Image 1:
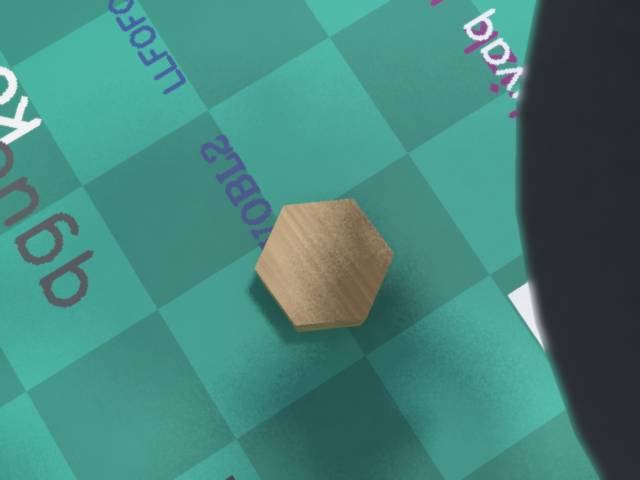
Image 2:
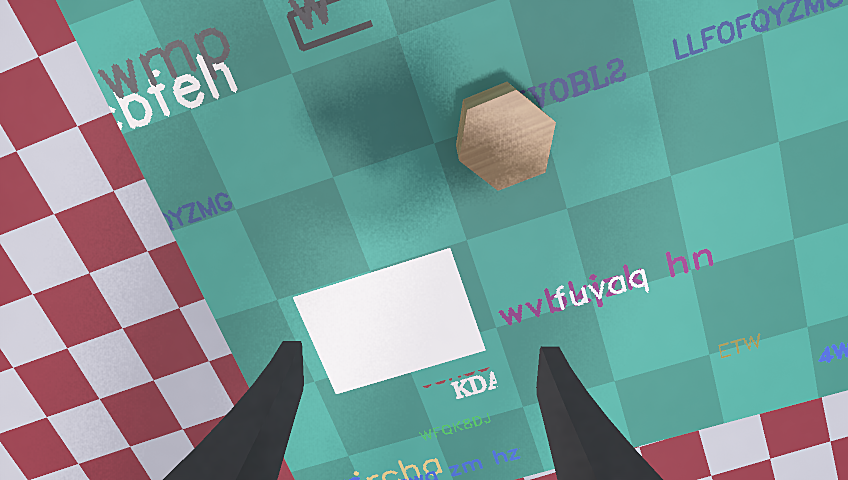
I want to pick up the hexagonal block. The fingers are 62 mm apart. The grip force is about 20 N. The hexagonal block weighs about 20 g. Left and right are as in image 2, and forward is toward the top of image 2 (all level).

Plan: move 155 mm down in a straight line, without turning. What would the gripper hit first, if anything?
The table
